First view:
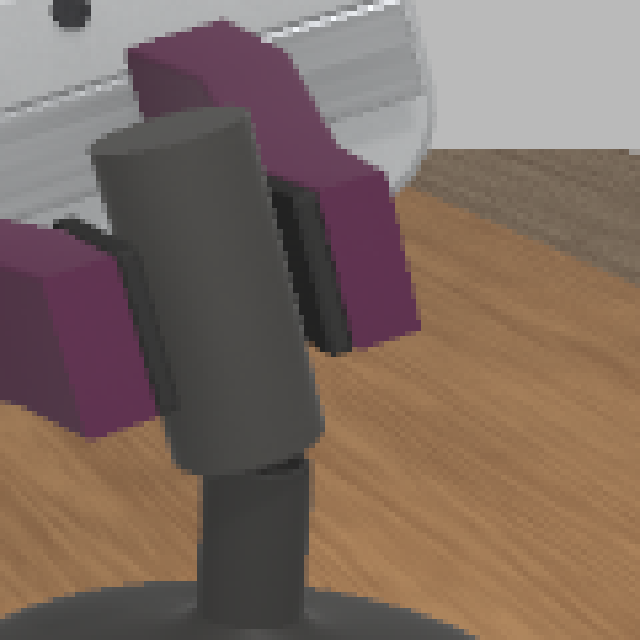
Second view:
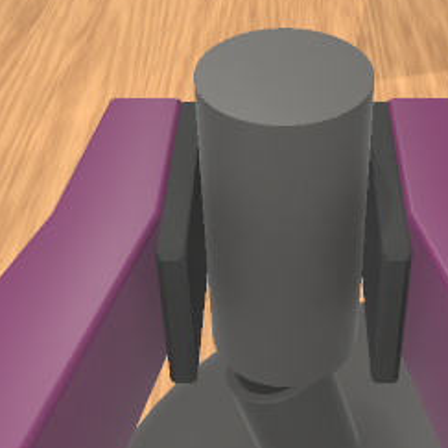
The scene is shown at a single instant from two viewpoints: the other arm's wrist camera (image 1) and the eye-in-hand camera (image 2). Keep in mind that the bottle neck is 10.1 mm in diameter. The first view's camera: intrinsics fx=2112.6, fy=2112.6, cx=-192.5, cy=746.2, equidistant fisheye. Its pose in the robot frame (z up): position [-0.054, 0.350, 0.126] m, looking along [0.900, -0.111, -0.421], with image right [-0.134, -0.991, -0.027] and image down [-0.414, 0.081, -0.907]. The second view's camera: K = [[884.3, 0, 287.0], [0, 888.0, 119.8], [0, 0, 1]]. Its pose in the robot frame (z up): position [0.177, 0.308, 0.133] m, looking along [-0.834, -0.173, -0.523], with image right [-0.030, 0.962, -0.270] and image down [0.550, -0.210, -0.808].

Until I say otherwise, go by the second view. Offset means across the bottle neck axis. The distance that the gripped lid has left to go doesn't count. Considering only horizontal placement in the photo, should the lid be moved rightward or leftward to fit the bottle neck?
It should be moved leftward.
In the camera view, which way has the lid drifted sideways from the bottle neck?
To the right
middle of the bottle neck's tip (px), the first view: [257, 459]
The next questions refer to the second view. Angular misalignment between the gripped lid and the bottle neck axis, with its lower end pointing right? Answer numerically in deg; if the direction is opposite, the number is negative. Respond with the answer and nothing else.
-14
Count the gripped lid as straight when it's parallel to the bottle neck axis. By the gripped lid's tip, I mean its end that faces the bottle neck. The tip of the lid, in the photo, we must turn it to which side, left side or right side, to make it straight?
right
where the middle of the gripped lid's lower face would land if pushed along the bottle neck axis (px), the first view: [248, 466]
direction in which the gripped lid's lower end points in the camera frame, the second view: [0.00, 0.82, 0.58]
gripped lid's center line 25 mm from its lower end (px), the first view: [180, 177]
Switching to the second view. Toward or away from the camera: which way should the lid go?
Toward the camera
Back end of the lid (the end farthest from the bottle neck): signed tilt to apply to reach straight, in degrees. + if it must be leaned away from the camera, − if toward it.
7°
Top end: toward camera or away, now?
toward
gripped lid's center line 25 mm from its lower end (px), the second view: [284, 117]
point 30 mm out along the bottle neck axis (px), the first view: [269, 128]
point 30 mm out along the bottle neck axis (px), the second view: [169, 105]
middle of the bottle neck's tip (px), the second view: [274, 359]
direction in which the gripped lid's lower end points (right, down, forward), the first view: [0.30, 0.86, 0.40]
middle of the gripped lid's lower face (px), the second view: [284, 329]
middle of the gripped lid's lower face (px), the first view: [249, 445]
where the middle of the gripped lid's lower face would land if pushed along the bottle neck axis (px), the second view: [290, 342]
